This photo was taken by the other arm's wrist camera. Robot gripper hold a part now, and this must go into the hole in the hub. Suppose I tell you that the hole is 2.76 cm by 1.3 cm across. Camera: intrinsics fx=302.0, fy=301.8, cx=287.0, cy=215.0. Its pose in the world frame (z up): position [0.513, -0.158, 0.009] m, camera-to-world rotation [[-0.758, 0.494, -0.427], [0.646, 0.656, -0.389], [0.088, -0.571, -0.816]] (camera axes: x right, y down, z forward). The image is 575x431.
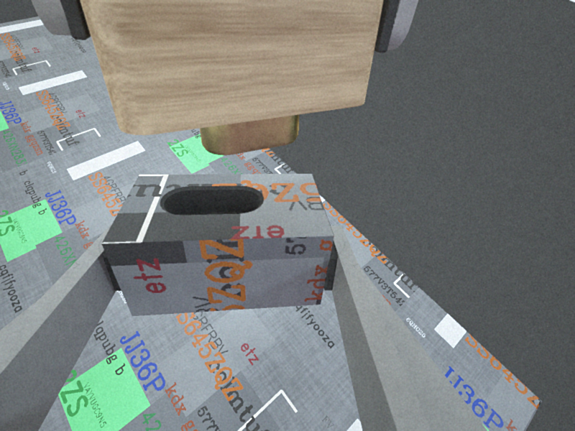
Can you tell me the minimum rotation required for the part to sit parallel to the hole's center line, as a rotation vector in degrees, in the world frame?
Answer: [-1, 0, 0]
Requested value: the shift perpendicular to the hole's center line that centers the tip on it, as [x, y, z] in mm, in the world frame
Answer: [9.2, -6.8, -0.1]
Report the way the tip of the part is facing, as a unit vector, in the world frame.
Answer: [0.17, 0.27, -0.95]
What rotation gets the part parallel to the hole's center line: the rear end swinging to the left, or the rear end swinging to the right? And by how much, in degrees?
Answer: Right, 1 degree
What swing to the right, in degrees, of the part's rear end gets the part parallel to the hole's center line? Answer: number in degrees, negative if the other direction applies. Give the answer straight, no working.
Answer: 1
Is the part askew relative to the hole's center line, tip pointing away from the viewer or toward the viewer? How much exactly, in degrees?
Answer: Toward, 1 degree
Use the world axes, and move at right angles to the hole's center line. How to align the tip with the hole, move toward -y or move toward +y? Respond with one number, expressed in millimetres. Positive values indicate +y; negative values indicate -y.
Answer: -7
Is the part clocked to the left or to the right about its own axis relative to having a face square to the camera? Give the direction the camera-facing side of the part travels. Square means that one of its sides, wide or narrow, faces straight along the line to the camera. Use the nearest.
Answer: Right
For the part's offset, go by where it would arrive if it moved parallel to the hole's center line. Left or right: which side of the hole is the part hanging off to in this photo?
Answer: right
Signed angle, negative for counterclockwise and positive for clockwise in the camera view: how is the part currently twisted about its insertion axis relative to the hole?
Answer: -21°
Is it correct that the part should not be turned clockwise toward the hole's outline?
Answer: No
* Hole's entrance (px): (213, 199)
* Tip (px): (252, 141)
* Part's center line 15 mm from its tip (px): (250, 79)
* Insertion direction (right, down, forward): [-0.06, 0.80, 0.60]
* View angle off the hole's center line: 56 degrees
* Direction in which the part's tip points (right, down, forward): [-0.04, 0.80, 0.60]
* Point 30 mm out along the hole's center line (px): (201, 91)
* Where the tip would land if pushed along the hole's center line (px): (252, 199)
